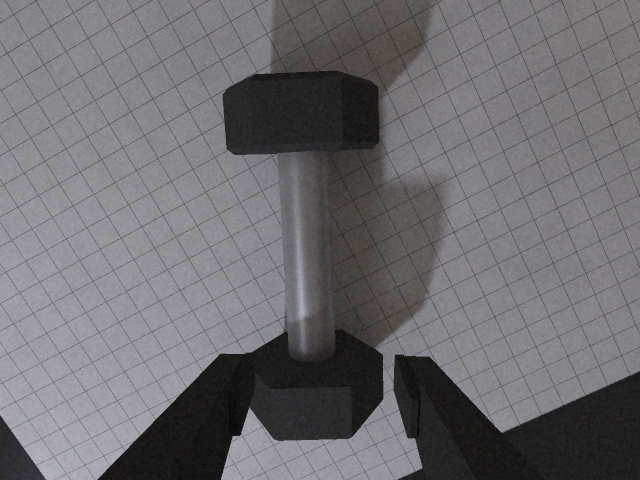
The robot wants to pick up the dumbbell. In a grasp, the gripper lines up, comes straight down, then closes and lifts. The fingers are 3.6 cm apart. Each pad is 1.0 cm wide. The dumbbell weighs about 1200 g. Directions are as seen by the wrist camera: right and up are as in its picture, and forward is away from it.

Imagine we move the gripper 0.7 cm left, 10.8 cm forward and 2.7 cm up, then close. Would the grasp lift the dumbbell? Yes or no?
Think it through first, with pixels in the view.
Open fingertips: (272, 252) and (343, 253)
Their height above the table: 2.5 cm
Way in: clear.
The fingers overlap it by 1.8 cm from their tips.
Width at the pads: 2.4 cm
Once gripped, the pads press on it head-on.
Weight: about 1200 g
Center of mass: (307, 256), 0.1 cm horizontally from the middle of where it's gripped
The pads can hold that.
Answer: Yes

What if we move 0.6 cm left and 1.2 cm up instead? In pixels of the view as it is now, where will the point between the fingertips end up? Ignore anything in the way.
(301, 323)

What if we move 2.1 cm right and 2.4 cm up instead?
(405, 279)

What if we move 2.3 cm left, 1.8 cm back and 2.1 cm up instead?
(221, 299)

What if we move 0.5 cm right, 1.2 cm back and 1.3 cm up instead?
(345, 329)
